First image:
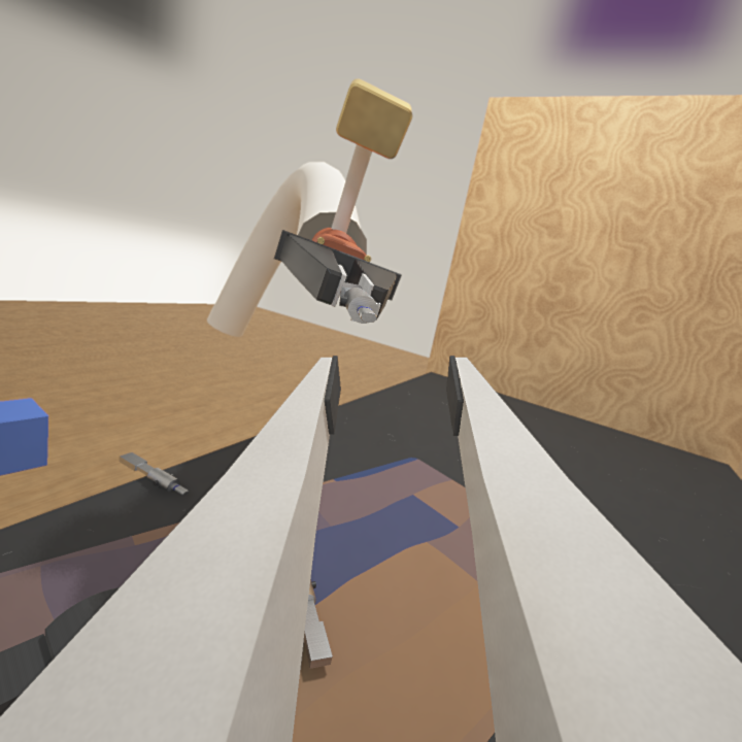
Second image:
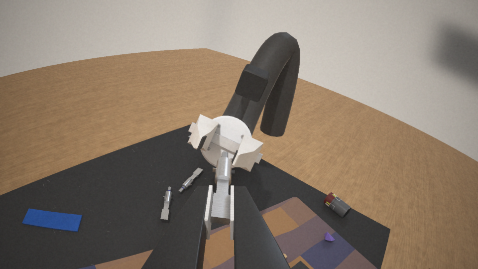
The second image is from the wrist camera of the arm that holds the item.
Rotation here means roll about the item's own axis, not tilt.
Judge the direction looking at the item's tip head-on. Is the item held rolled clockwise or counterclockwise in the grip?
counterclockwise

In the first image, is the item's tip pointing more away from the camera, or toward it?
toward
